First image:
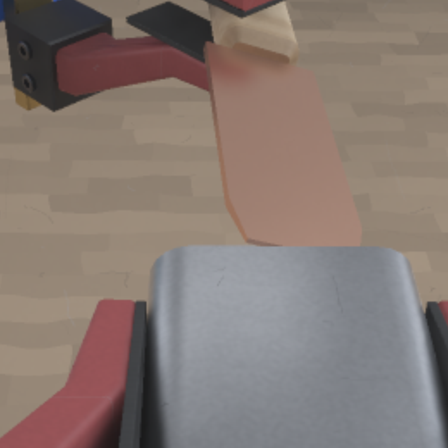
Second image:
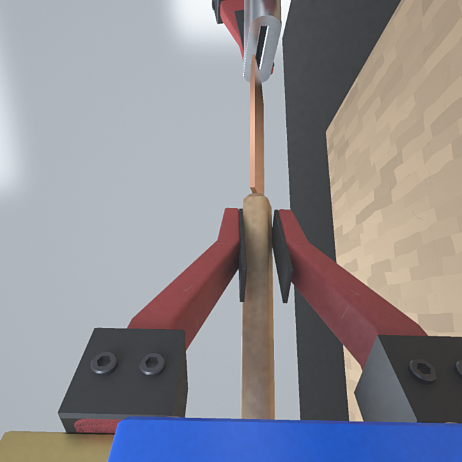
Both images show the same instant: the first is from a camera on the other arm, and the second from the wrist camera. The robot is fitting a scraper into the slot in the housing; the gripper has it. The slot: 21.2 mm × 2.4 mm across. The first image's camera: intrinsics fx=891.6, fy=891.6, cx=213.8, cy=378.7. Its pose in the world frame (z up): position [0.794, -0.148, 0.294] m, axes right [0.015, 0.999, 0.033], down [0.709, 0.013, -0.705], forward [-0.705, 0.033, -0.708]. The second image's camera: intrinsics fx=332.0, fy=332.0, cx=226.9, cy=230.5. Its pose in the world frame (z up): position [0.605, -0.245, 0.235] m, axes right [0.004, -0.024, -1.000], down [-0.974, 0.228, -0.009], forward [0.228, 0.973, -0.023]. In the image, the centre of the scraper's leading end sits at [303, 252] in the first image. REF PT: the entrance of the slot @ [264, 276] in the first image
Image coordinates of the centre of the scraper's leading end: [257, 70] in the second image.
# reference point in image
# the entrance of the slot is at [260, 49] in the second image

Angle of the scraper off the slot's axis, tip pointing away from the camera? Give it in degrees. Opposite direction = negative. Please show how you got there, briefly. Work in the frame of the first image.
Tip at [303, 252]
50 mm back along its center line: [262, 73]
If it were straight, that would be at [279, 75]
The difference has a component of 4.5 px closer to the camera
At about 5.36 px/mm, that's 4.5 / 5.36 = 0.8 mm
Its tail end leans asin(0.8 / 50) = 1° that way, so its tip points farther from the camera
Answer: +1
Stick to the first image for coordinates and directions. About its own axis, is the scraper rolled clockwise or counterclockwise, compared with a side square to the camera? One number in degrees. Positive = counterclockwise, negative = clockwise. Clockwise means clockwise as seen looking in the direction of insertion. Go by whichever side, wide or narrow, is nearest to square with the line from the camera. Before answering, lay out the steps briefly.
Across its tip, its midline runs from [246, 240] to [357, 264]
Square to the camera, that would run from [244, 267] to [362, 238]
So it's rolled about 32° counterclockwise
Answer: +32
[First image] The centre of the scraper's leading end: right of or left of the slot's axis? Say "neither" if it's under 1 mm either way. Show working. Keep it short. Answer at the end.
Tip at [303, 252], slot at [264, 276]
Gap along the axis ≈ 4.7 mm
Pushed straight in, it lands at [306, 275]
Its miss has a component of 41.1 px right
Scale that way ≈ 7.6 px/mm
Offset = 41.1 / 7.6 = 5.4 mm
Answer: Right
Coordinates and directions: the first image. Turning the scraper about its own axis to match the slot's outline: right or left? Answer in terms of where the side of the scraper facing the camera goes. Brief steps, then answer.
Across its tip, its midline runs from [246, 240] to [357, 264]
Matched to the slot, that would run from [243, 254] to [362, 251]
So it's rolled about 17° right
Answer: Left
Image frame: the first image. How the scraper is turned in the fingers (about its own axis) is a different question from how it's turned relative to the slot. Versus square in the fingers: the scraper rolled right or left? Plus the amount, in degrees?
16 degrees right
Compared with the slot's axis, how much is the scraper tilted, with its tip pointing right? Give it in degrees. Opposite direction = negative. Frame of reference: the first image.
+3
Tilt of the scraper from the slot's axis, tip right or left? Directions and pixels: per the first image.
Right
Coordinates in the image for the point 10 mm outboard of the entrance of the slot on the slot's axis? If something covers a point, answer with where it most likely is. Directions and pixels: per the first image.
[261, 231]
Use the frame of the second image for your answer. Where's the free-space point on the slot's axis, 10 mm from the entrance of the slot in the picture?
[260, 72]
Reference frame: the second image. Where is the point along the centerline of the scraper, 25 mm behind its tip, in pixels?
[257, 125]
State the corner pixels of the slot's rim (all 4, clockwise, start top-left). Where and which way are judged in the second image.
[260, 26], [267, 26], [259, 69], [253, 69]
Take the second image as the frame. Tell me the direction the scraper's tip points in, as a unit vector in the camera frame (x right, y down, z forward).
[0.02, -0.96, 0.29]
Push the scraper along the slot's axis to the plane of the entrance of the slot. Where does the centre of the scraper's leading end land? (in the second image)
[257, 59]
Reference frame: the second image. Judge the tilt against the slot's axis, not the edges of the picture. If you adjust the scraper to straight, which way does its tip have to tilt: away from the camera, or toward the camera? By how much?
Toward the camera, 3 degrees
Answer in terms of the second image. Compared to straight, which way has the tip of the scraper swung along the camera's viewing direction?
Away from the camera
